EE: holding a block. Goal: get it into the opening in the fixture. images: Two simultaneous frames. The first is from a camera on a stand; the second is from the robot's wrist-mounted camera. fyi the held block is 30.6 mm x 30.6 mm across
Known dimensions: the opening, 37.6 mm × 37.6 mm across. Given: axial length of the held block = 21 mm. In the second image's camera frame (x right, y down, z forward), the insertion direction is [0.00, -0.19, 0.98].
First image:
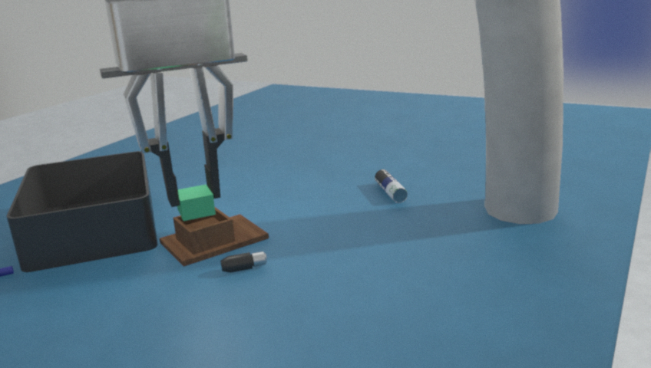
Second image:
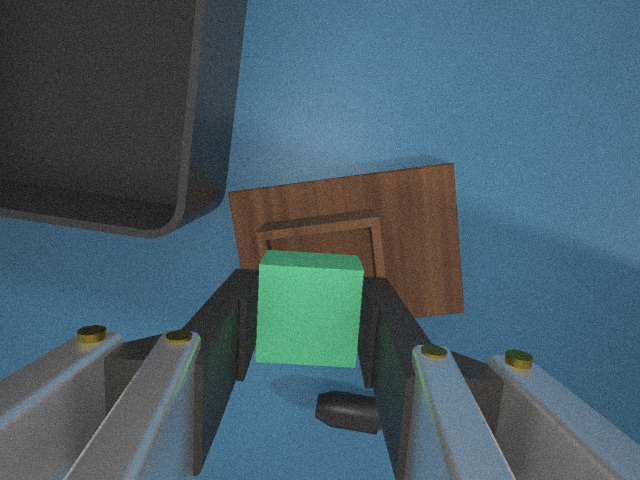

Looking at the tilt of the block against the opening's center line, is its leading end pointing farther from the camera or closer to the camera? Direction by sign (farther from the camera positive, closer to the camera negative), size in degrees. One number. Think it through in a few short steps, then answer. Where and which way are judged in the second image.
If it were straight, the block would be seen about 18° from end-on
It's seen about 18° from end-on
Its back end leans 18 - 18 = 0°
Final answer: 0

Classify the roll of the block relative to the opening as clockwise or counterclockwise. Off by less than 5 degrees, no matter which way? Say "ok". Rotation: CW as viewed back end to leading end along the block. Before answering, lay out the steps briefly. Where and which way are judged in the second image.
Across its leading end, its midline runs from [265, 293] to [354, 298]
Matched to the opening, that would run from [265, 301] to [354, 290]
So it's rolled about 11° clockwise
Final answer: Clockwise

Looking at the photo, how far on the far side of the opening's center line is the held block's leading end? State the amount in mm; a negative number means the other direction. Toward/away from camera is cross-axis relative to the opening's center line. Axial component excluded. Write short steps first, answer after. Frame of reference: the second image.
The second image: leading end at [309, 296], opening at [325, 284]
The first image: leading end at [196, 212], opening at [202, 218]
Let g be the gap along the axis, d the offset away from the second image's camera, and s the offset to the right in the second image
s ≈ -5.3 mm
In the second image it looks 3.8 mm out along the axis: 0.28 g + 0.96 d + 0.06 s = 3.8
In the first image it looks 7.0 mm out along the axis: 0.92 g - 0.39 d + 0.08 s = 7.0
Solving: g = 8.8 mm, d = 1.7 mm
Final answer: +1.7
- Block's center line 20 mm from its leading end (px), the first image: [193, 192]
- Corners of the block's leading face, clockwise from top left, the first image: [177, 209], [208, 203], [215, 214], [183, 221]
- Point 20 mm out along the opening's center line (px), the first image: [199, 199]
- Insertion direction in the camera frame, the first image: [0.05, 0.93, 0.36]
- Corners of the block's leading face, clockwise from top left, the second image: [267, 249], [357, 255], [350, 340], [263, 335]
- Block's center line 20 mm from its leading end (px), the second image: [308, 316]
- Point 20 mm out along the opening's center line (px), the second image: [325, 302]
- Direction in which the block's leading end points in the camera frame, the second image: [0.00, -0.19, 0.98]
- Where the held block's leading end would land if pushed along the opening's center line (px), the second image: [310, 288]
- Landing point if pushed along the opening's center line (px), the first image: [197, 220]
